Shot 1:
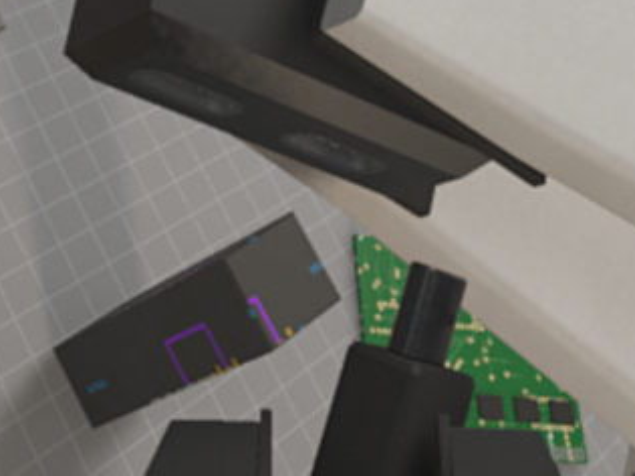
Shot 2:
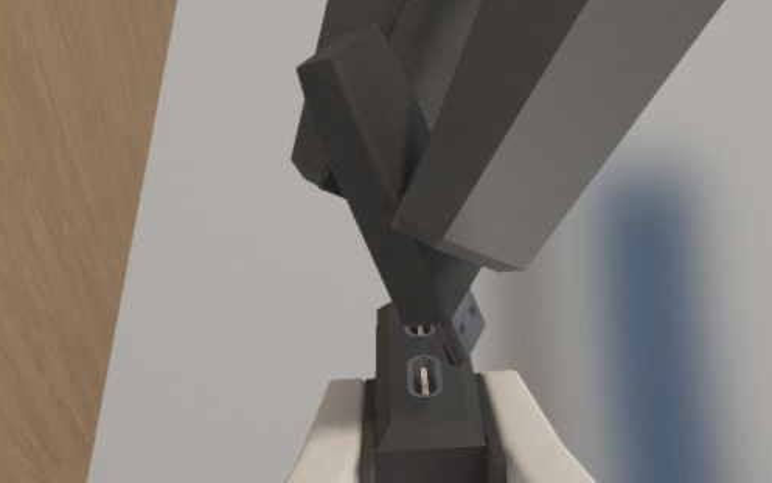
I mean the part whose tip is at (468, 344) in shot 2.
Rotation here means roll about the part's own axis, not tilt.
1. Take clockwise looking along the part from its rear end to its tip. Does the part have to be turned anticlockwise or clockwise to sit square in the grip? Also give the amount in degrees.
26.7 degrees clockwise
